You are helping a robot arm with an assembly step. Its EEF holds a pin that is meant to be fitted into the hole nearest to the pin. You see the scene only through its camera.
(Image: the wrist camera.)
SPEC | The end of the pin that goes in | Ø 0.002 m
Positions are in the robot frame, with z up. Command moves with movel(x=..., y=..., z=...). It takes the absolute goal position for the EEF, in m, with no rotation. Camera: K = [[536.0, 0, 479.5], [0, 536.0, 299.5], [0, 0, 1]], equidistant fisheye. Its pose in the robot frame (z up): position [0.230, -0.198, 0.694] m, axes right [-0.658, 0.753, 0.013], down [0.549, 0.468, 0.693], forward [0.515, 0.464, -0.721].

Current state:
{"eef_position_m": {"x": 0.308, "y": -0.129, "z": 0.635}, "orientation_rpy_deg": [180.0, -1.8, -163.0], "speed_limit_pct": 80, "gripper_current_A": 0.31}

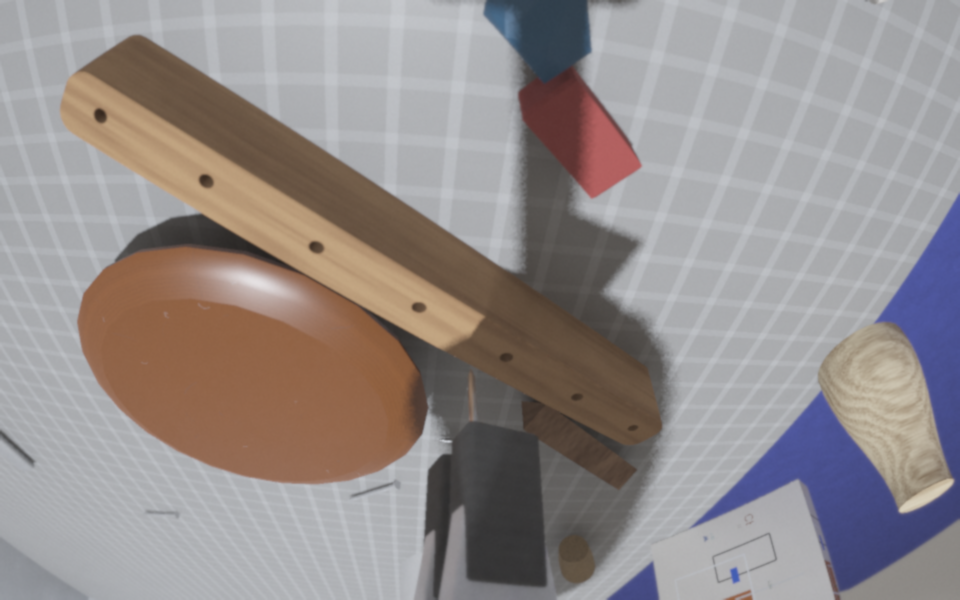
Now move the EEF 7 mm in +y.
movel(x=0.308, y=-0.122, z=0.635)
